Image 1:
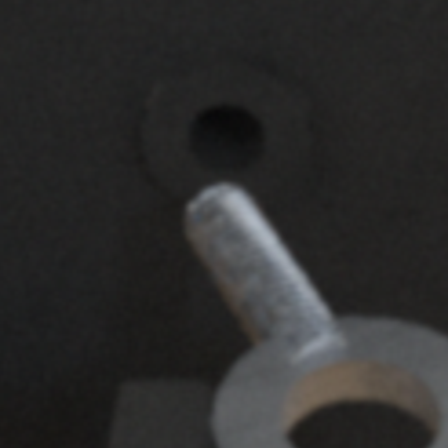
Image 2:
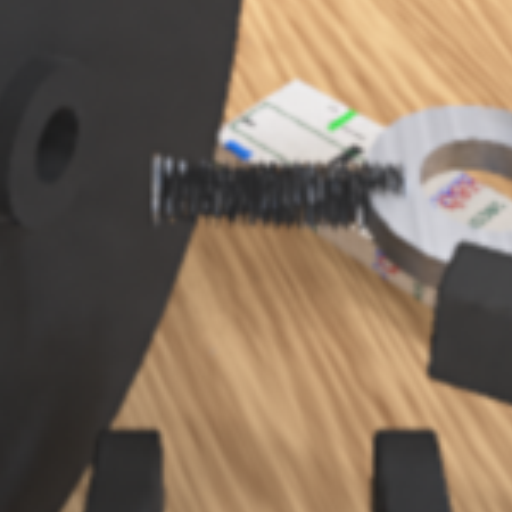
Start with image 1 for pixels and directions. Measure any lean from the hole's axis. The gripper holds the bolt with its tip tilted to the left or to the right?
The tip is tilted to the left.
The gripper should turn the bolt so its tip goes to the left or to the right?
So the tip goes to the right.
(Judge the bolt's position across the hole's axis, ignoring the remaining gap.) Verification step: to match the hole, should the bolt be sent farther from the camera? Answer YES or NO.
NO
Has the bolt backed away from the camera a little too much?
Yes
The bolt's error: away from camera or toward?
Away from the camera.
